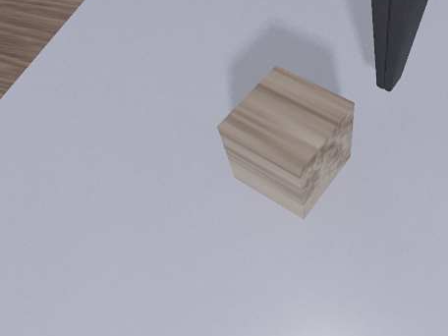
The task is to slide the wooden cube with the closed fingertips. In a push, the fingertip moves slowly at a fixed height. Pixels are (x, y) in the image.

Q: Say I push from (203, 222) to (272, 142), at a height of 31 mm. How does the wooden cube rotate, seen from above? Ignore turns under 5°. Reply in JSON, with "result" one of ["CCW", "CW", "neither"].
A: {"result": "neither"}
